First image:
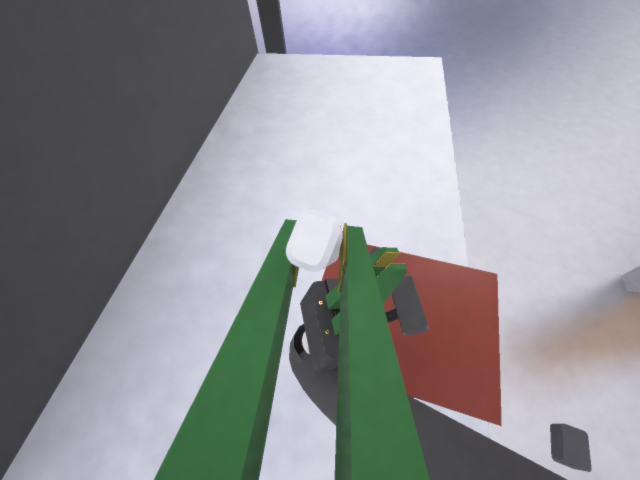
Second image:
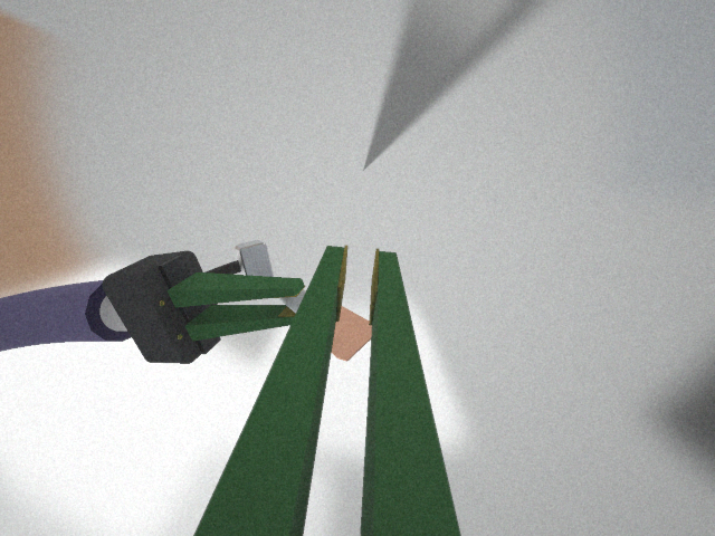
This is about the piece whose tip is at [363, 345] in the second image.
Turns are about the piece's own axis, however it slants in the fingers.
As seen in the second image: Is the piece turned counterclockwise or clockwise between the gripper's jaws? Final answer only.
counterclockwise
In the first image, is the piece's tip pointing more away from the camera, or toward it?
away
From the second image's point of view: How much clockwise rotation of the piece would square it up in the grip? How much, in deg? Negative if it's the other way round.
+16
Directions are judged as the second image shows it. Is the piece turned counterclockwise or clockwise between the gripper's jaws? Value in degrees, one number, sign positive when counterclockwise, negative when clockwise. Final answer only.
+16
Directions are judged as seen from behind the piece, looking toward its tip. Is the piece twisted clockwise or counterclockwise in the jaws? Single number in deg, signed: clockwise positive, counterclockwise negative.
+16
